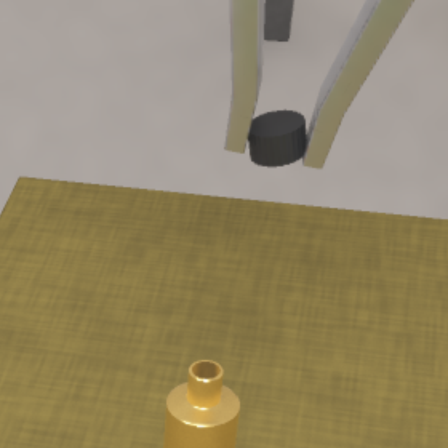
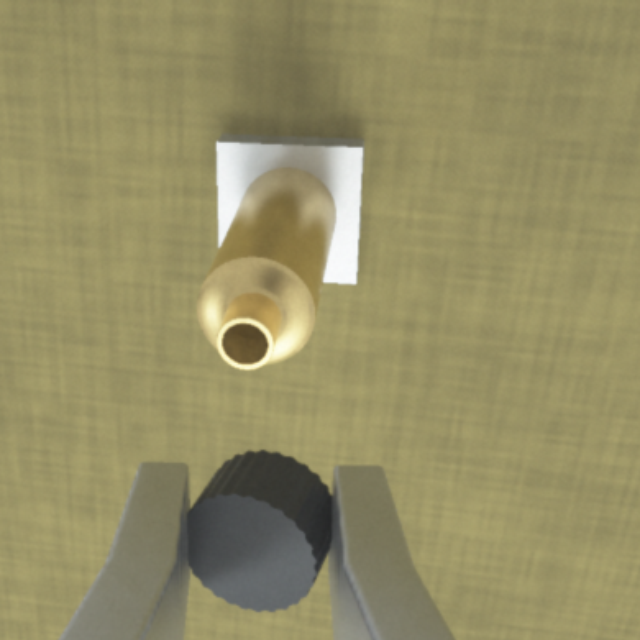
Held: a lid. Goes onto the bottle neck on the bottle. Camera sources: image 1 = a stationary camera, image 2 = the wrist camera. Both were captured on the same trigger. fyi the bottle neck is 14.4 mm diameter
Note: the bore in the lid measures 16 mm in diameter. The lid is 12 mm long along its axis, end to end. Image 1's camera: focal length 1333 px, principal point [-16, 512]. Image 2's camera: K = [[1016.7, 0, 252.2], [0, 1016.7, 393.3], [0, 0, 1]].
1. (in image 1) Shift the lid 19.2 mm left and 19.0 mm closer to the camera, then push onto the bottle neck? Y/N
No. Swing the lid's rear end 11° right, pivoting on its leading end. Then make that move, and slide it straight on.
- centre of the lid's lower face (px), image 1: [278, 153]
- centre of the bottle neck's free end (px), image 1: [206, 370]
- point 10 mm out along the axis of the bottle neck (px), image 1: [207, 350]
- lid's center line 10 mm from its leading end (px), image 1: [276, 128]
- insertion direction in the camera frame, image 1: [0.04, 0.72, 0.69]
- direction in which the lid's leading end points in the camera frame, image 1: [0.23, 0.74, 0.63]
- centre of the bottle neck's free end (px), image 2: [245, 344]
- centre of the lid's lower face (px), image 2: [273, 508]
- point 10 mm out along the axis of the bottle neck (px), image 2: [238, 363]
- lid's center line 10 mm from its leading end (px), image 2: [251, 545]
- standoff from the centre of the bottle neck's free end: 90.5 mm
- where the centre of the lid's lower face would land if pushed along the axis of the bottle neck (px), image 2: [324, 275]
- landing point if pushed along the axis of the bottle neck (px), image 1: [255, 346]
